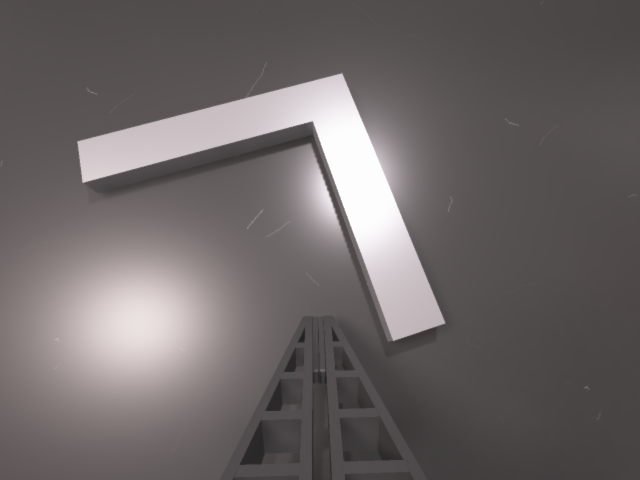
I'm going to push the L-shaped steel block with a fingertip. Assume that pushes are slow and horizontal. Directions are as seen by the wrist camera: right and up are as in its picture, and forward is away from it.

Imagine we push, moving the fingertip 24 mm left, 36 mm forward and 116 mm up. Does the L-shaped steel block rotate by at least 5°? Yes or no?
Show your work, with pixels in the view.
The push goes from [318, 321] to [274, 92].
In the view, it goes mostly up.
The center of mass is at [286, 168].
The push's line passes through the center of mass.
Pushing up, through the center of mass, slides it with almost no turn.
Answer: No
